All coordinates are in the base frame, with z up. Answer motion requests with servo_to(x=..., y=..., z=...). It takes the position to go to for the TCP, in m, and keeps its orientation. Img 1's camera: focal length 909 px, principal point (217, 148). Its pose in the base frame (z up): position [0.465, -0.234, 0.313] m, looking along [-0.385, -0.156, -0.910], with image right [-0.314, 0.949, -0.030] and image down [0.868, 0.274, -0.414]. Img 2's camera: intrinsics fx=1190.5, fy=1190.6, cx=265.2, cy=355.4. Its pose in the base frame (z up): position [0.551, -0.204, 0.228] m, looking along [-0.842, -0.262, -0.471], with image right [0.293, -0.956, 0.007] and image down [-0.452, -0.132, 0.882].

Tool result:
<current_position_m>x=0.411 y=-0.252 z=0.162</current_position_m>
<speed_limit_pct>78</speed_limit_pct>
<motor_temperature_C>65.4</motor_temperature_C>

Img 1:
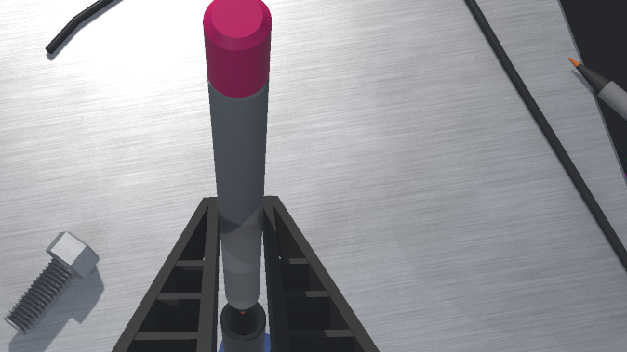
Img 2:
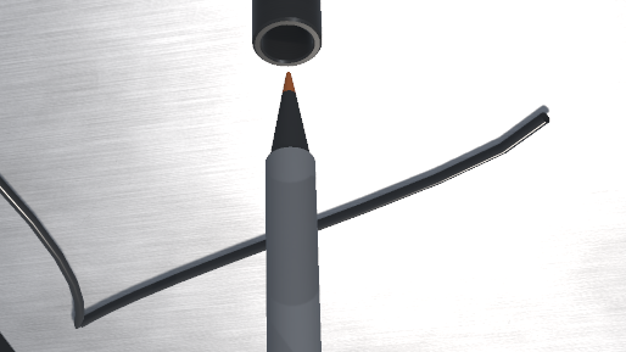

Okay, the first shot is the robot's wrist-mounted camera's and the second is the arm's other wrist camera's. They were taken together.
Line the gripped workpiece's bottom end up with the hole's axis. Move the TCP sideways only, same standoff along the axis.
servo_to(x=0.411, y=-0.252, z=0.162)
